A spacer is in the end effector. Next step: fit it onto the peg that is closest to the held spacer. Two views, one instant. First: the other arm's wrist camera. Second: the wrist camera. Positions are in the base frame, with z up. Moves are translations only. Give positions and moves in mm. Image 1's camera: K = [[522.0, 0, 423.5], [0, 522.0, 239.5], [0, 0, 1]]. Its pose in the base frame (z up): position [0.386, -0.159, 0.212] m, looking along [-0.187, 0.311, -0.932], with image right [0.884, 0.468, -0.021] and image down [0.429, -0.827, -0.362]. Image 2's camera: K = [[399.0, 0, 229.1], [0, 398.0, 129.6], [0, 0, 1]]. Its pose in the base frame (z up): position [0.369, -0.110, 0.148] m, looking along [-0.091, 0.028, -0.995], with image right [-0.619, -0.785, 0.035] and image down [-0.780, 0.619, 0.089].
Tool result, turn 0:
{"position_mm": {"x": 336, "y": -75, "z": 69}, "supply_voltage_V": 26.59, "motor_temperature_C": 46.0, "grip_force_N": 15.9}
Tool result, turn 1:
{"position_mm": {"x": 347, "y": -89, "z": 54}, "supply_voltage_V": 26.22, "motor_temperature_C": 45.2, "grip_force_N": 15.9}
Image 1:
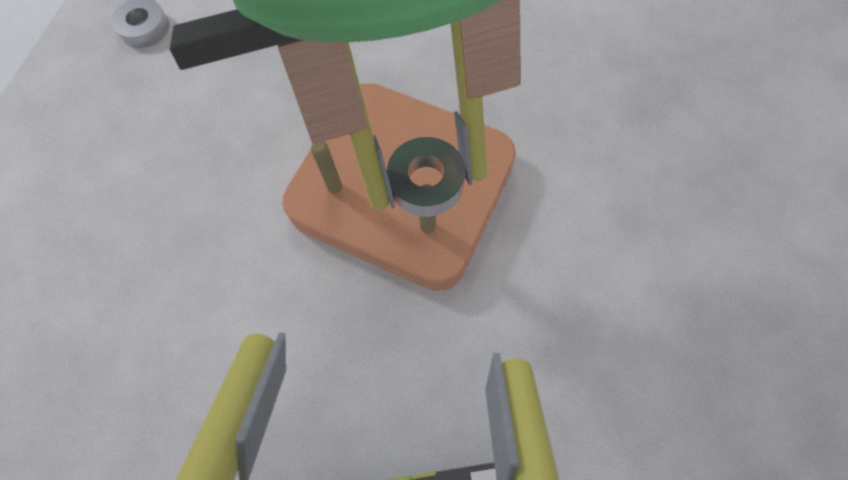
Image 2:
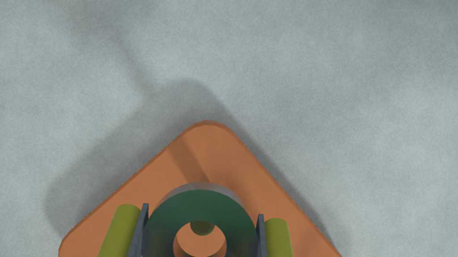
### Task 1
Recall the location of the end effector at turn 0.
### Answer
{"x": 336, "y": -75, "z": 69}
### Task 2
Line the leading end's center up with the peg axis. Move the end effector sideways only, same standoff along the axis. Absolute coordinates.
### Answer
{"x": 347, "y": -89, "z": 54}
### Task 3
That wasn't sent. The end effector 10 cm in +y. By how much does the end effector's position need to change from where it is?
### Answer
{"x": 0, "y": 100, "z": 0}
